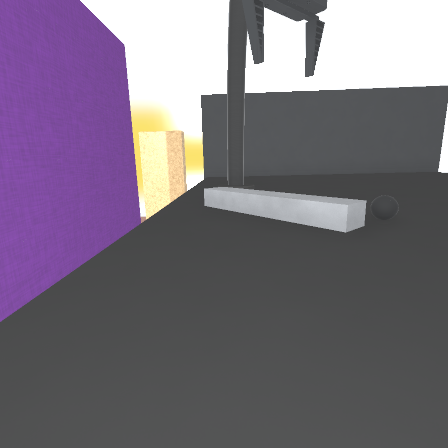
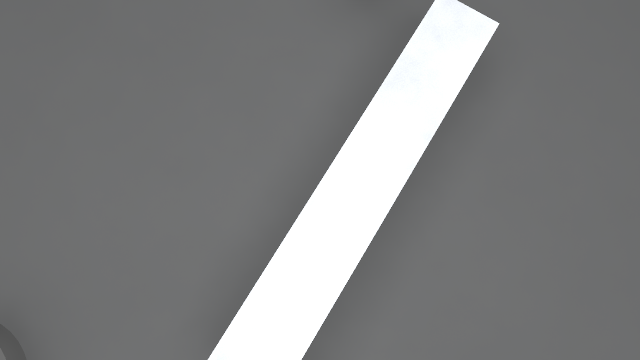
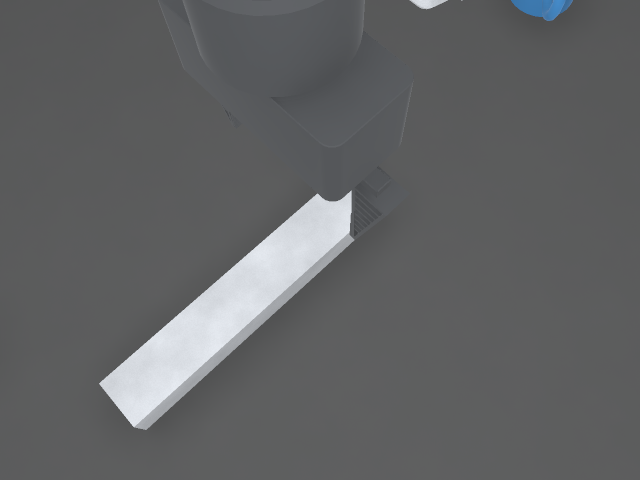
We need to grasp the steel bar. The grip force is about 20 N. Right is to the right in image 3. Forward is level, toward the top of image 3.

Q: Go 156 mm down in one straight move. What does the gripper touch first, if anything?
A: Nothing
